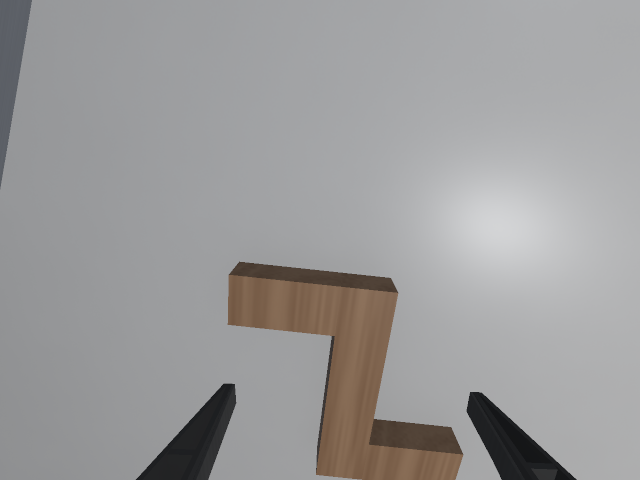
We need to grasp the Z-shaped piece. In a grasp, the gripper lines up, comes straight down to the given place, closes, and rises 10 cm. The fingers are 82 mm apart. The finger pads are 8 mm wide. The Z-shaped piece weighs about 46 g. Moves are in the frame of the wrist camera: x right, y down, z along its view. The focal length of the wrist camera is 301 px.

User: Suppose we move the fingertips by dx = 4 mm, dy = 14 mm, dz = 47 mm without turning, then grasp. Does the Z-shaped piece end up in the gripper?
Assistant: Yes.

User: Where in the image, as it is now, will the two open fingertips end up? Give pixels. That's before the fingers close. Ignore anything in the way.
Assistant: [270, 373] and [431, 378]
